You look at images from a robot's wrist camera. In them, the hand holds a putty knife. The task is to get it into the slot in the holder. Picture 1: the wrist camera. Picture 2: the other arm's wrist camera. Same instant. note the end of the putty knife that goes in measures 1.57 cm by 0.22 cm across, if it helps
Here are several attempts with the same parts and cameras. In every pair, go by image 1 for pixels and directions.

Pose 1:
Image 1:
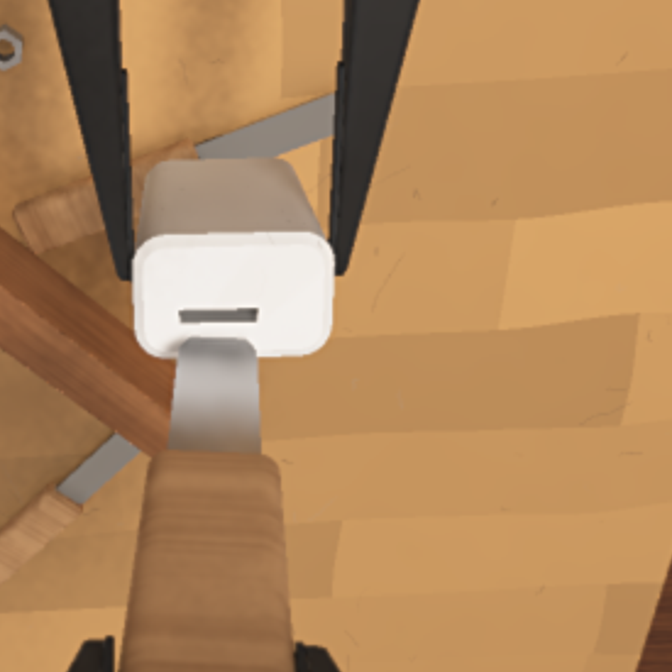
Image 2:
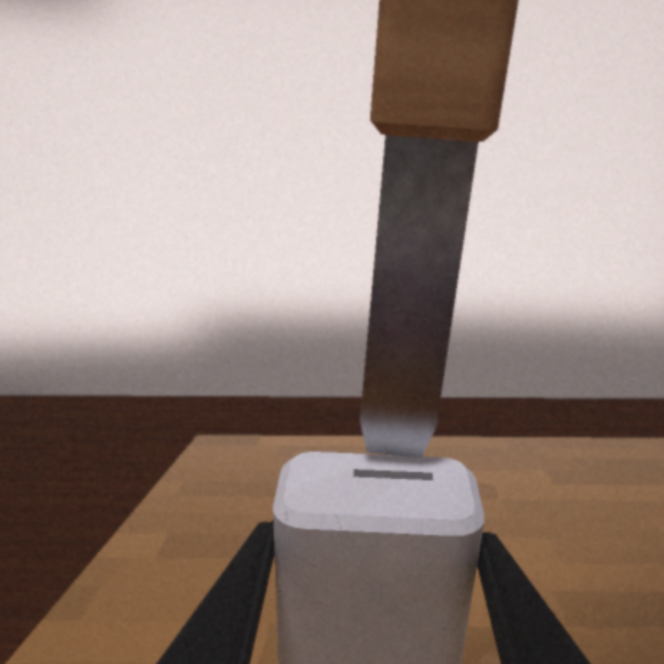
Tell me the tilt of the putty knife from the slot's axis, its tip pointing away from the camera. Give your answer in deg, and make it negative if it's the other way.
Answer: -2

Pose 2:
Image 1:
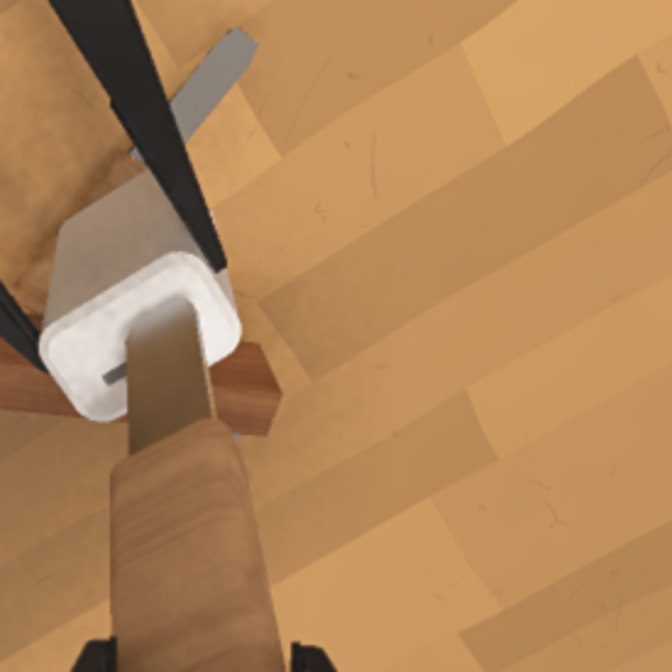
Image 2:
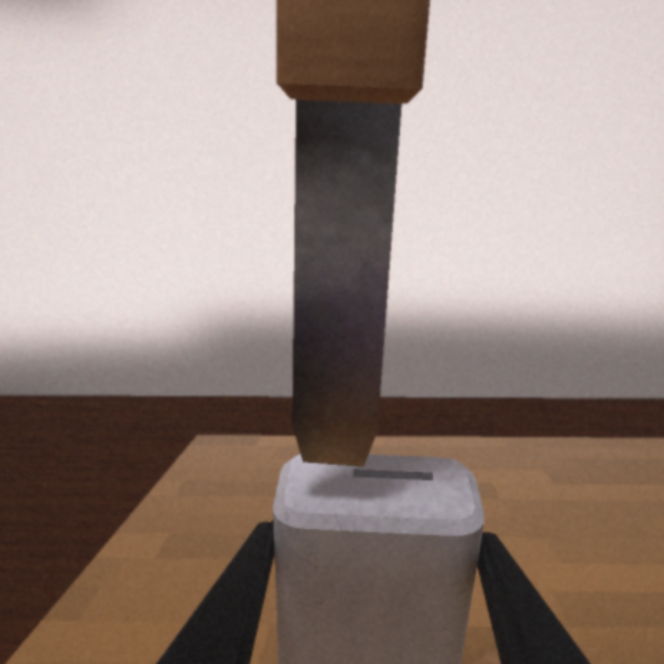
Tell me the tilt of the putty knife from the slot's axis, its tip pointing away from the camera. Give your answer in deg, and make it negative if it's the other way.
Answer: -3

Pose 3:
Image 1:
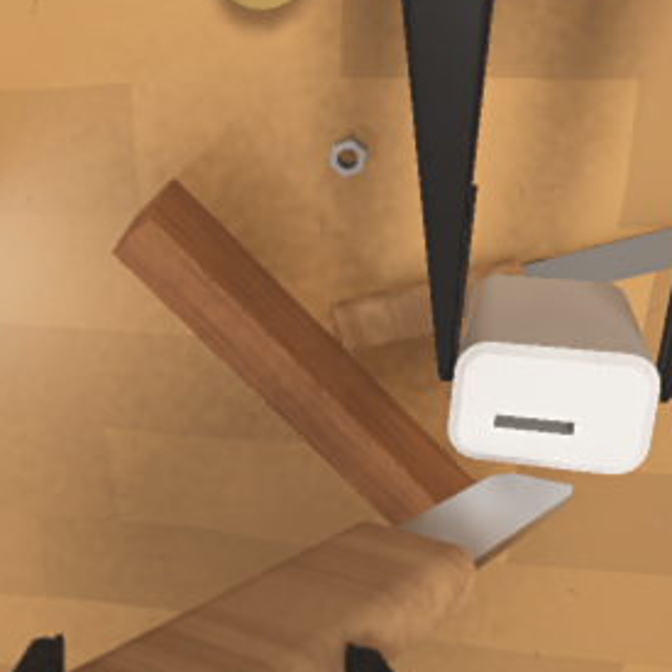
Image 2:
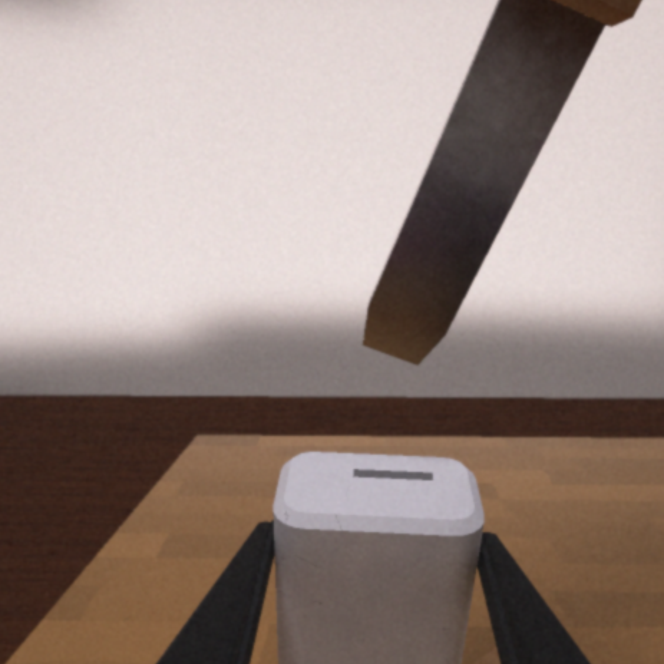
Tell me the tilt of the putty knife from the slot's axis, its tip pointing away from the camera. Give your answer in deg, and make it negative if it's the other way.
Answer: 7

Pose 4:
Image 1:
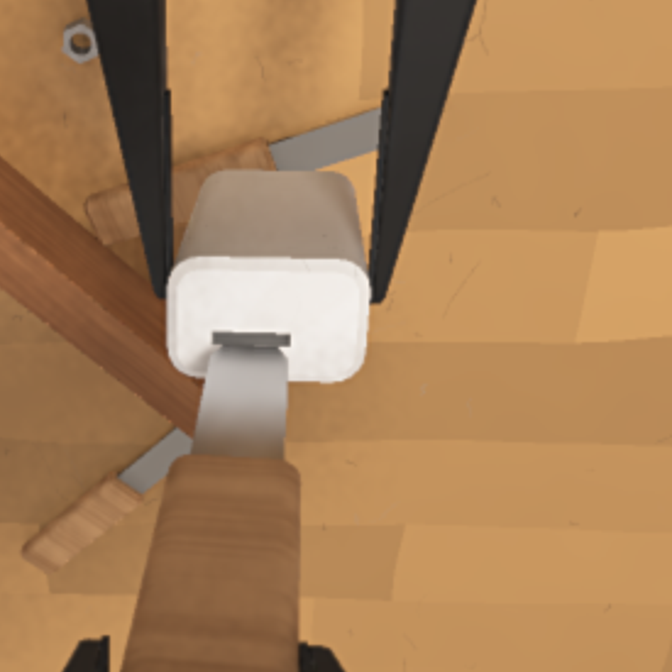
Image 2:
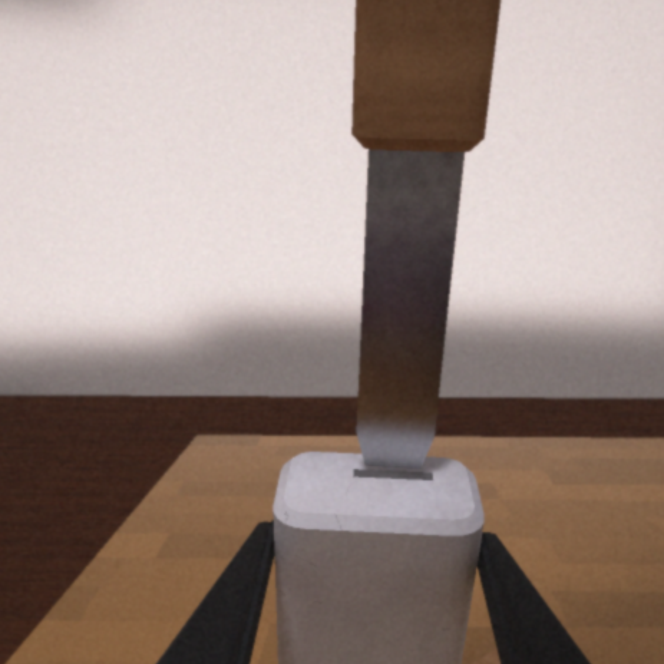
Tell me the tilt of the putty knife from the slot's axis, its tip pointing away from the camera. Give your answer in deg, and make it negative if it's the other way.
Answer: 0
